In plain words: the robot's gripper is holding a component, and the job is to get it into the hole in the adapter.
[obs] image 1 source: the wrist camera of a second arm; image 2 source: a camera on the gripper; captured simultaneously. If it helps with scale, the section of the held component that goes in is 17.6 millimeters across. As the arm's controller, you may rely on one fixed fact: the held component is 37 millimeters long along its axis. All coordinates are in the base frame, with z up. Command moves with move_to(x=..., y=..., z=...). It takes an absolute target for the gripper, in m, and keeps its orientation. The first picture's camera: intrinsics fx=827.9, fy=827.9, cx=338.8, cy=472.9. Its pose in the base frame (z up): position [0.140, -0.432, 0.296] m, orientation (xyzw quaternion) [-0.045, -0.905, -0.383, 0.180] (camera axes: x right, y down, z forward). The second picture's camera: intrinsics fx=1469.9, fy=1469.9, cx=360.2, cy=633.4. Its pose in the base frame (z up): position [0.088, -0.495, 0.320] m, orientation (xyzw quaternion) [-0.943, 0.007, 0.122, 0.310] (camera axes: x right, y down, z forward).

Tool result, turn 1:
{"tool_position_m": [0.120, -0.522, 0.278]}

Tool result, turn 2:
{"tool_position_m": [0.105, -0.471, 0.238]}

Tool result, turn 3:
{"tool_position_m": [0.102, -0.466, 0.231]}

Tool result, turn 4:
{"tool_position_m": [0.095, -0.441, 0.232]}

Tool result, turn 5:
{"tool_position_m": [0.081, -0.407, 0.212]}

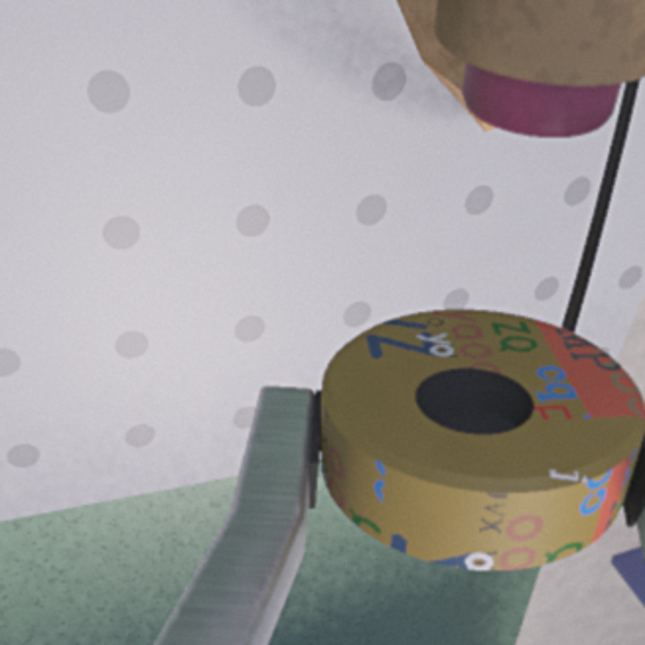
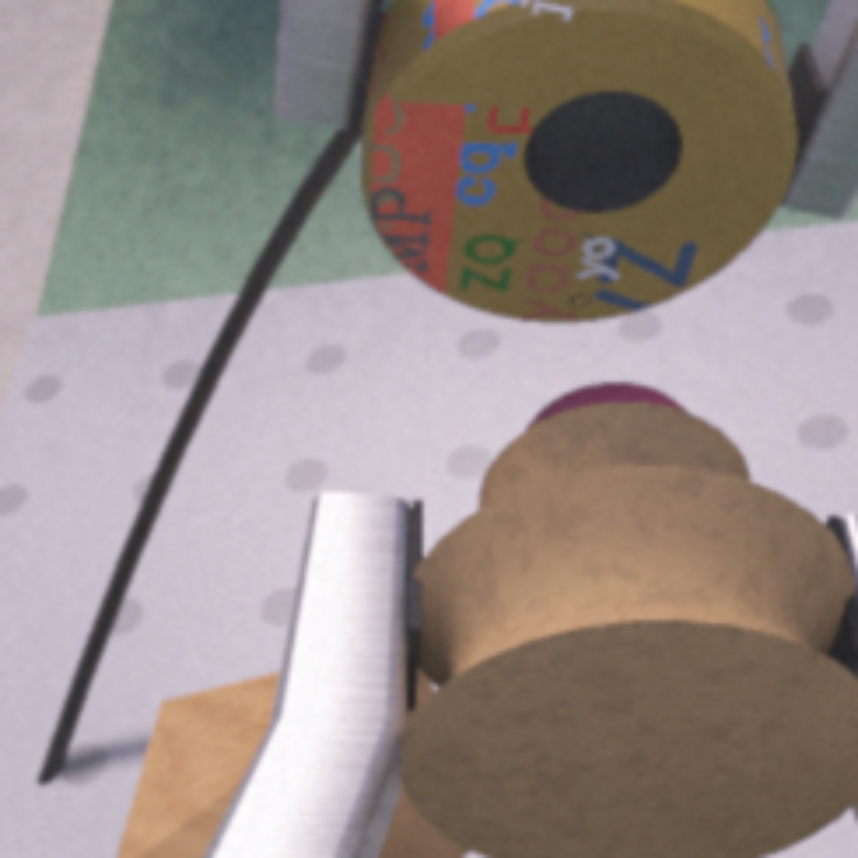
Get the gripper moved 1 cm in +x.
move_to(x=0.091, y=-0.407, z=0.212)
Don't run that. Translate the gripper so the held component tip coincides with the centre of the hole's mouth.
move_to(x=0.082, y=-0.365, z=0.215)
